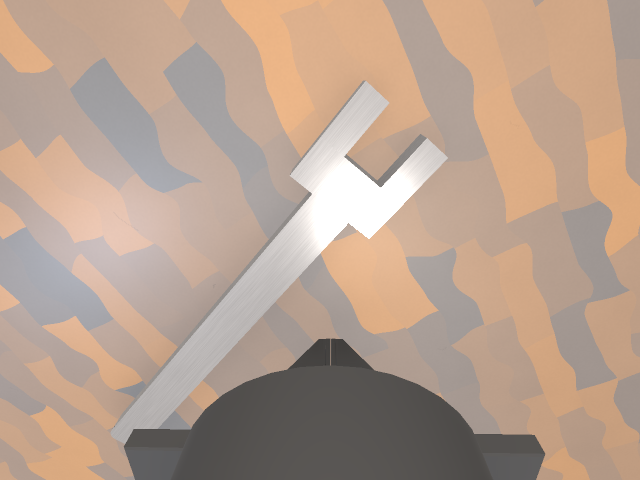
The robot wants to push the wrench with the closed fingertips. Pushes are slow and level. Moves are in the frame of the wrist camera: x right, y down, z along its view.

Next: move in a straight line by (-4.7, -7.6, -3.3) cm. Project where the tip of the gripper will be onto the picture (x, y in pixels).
(173, 115)

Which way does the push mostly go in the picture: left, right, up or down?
up

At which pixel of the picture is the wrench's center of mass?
(249, 296)

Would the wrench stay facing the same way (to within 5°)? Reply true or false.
false
